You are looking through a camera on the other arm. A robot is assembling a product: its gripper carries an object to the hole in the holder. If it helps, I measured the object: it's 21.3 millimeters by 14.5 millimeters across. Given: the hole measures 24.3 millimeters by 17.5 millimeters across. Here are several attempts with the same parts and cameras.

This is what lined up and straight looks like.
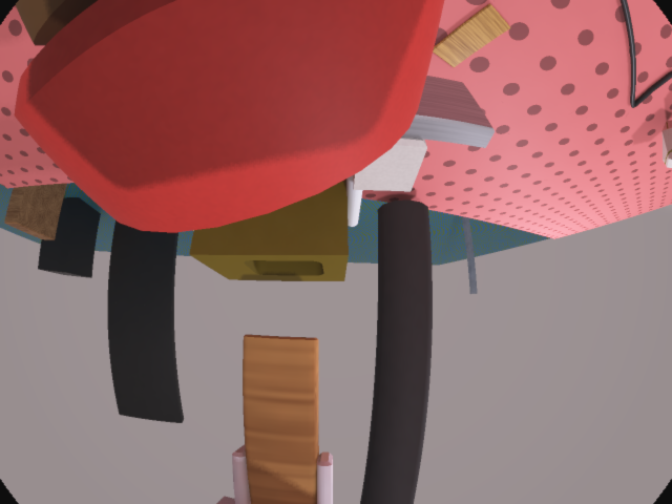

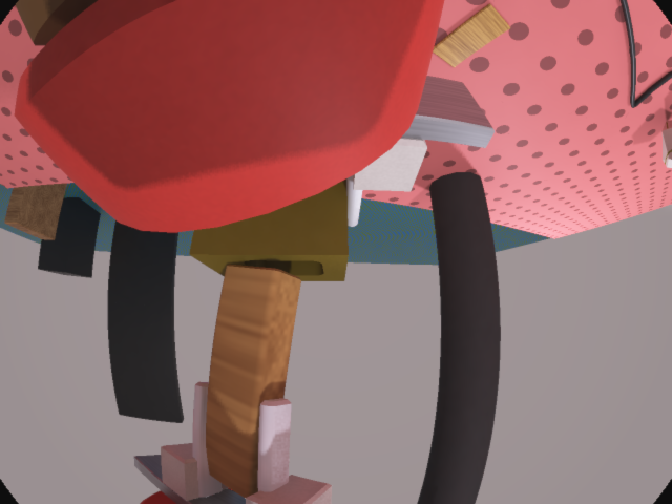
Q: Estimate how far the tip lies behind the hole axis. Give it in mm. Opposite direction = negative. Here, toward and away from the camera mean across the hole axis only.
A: -2.0
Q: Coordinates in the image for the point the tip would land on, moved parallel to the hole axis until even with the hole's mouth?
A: (264, 265)
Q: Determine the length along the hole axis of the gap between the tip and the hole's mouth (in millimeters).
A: 1.9

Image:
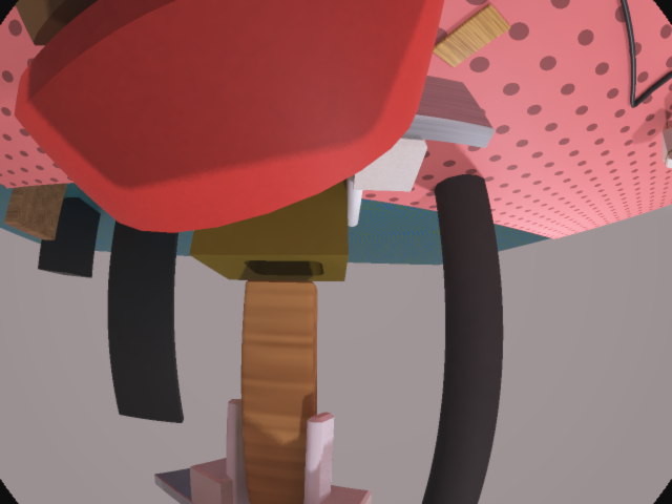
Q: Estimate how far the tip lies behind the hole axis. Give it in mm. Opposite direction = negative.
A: +0.2
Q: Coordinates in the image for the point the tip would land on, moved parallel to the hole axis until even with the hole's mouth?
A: (284, 268)
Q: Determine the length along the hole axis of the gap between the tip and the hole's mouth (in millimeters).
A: 5.3

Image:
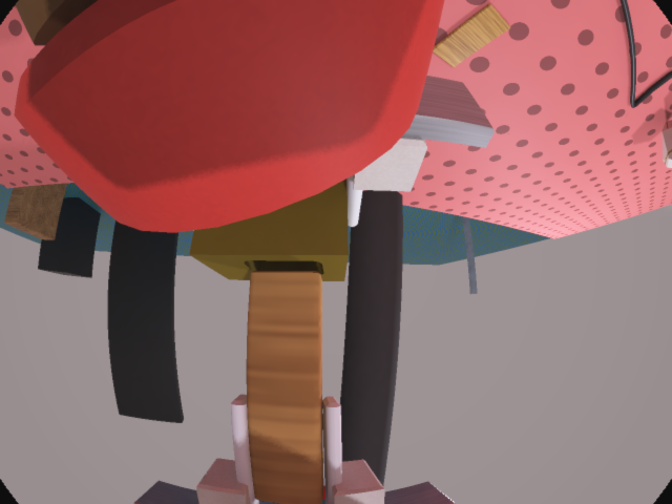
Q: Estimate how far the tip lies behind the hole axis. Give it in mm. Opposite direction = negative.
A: -0.4
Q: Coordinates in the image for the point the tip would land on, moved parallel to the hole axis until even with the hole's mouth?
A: (288, 268)
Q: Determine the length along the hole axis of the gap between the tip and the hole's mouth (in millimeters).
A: 2.5
